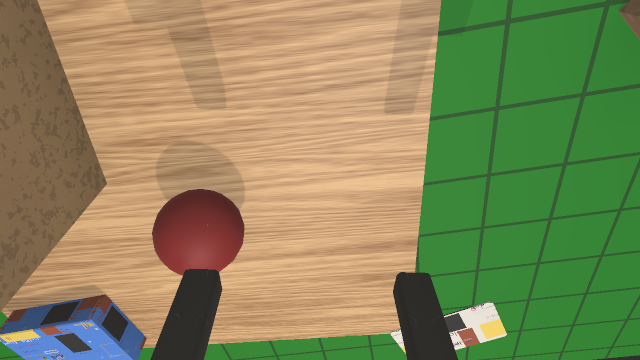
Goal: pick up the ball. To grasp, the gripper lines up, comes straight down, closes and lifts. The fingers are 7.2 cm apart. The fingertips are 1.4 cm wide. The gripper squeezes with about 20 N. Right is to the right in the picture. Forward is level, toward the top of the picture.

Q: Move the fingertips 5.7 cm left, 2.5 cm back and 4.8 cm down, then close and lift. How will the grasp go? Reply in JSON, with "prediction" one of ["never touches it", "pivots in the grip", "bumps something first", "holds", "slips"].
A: {"prediction": "holds"}

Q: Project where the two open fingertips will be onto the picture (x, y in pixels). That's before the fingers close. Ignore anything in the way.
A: (146, 240) and (273, 242)
